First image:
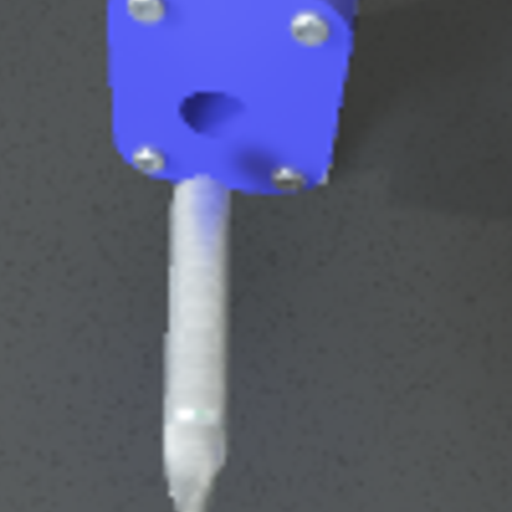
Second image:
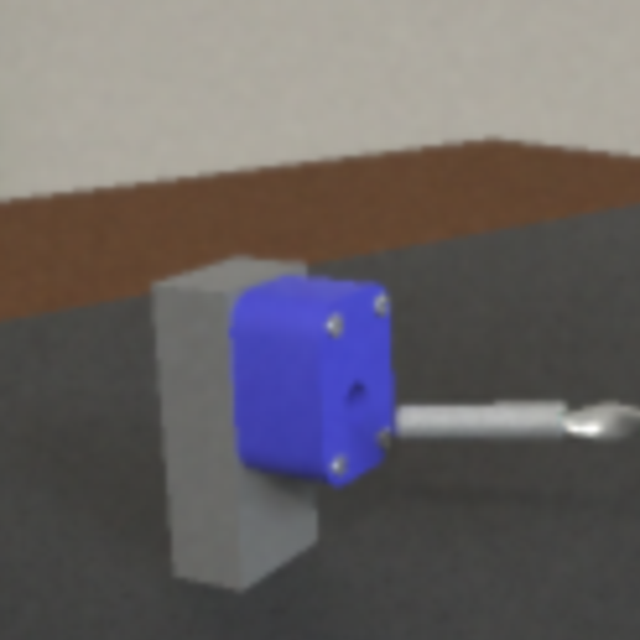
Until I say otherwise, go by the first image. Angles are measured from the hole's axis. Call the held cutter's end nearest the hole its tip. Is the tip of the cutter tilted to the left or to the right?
The tip is tilted to the left.
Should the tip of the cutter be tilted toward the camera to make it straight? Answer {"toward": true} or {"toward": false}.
{"toward": true}
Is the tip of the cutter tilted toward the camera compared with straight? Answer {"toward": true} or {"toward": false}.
{"toward": false}
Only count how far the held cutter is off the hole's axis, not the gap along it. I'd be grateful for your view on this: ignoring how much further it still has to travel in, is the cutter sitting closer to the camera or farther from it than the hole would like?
farther
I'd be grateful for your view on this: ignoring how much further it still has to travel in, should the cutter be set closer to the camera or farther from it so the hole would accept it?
closer
